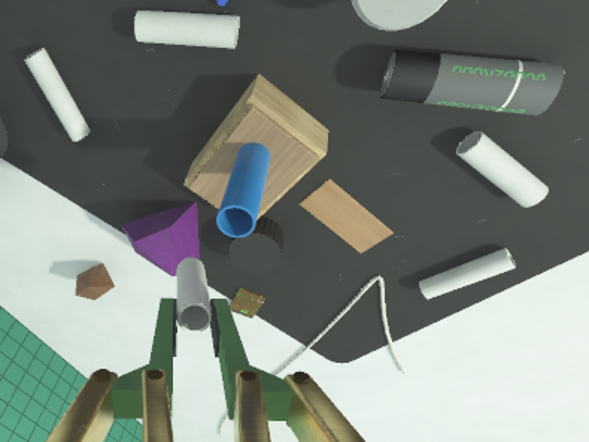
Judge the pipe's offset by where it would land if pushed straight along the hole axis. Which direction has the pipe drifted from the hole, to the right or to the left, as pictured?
It has drifted to the left.
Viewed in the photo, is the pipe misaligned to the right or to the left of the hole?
Left
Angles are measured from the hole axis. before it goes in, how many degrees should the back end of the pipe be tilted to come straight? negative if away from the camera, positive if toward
-26.5°
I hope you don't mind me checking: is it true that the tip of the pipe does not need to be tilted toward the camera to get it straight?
No
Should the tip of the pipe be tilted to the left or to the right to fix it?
The tip should be tilted to the right.
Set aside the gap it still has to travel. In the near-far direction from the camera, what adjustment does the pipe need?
Move it nearer the camera.
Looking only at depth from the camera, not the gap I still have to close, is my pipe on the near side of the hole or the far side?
It's on the far side.
